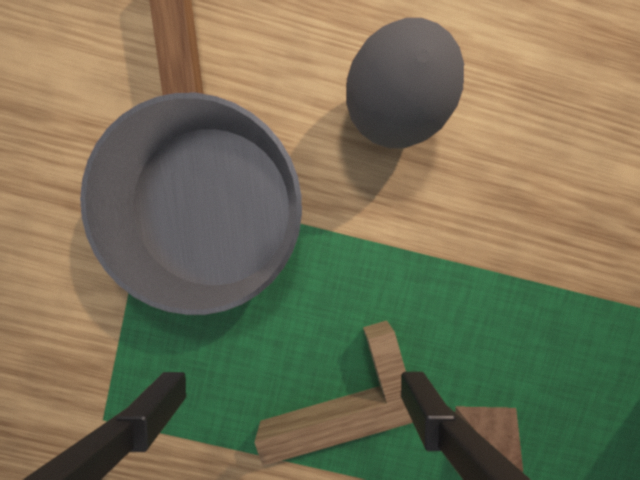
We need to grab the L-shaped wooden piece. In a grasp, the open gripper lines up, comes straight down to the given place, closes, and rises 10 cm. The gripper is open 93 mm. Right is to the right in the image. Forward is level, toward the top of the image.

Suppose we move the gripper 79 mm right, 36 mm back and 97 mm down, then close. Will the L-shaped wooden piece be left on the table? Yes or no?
No
